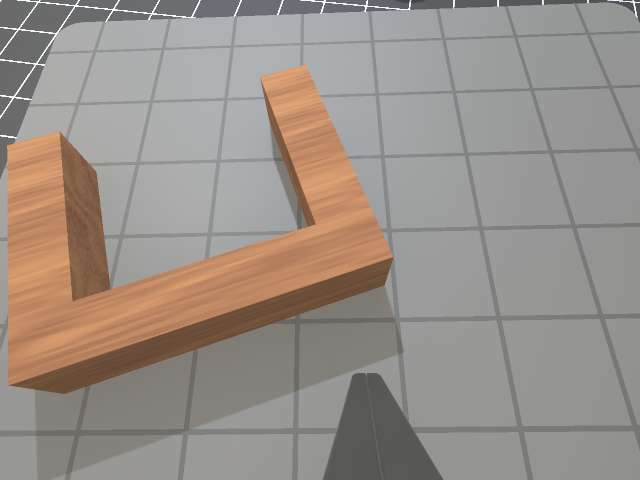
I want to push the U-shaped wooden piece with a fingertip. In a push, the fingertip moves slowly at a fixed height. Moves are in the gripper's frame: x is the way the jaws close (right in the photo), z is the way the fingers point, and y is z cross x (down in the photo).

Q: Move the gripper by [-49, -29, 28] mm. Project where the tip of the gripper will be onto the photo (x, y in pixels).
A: [229, 266]

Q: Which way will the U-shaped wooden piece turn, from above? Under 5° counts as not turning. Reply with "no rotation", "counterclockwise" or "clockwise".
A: no rotation
